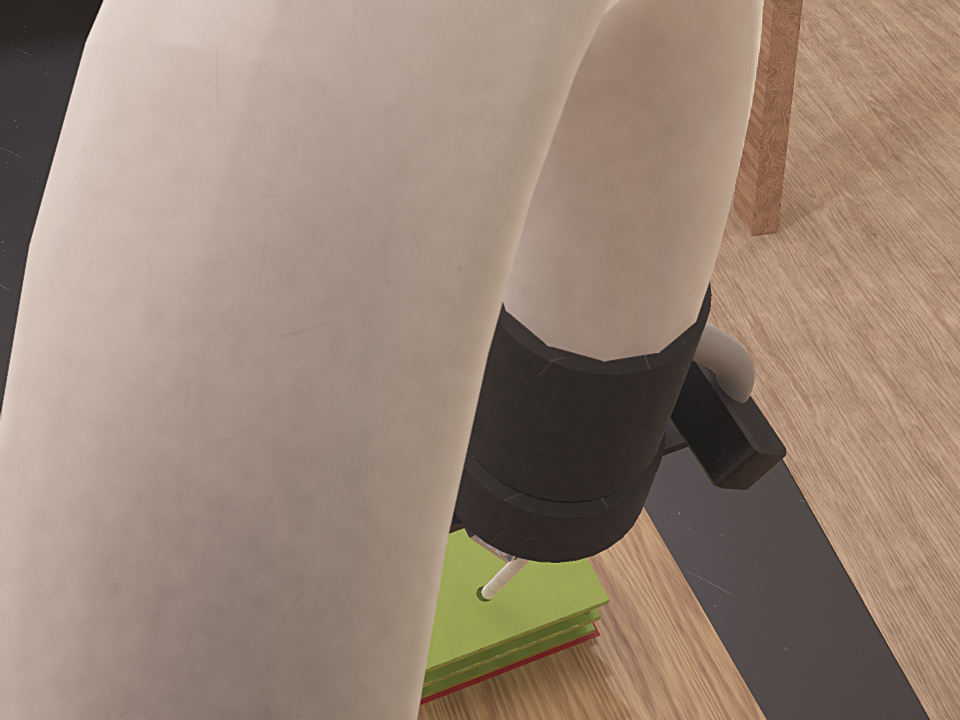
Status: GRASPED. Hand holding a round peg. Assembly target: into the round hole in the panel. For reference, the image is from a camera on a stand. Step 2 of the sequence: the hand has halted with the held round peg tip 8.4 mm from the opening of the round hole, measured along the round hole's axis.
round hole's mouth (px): (484,593)
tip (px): (488,592)
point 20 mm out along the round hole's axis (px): (491,574)
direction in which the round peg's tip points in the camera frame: [-0.22, 0.37, 0.90]
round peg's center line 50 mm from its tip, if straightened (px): (505,542)
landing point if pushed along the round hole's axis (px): (485,600)
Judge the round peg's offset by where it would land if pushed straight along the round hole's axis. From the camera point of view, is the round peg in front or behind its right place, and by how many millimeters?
In front, 2.9 mm
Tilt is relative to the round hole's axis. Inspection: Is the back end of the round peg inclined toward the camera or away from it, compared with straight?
The back end is inclined 9° toward the camera.
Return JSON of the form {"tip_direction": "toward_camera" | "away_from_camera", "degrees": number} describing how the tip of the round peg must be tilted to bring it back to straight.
{"tip_direction": "toward_camera", "degrees": 9}
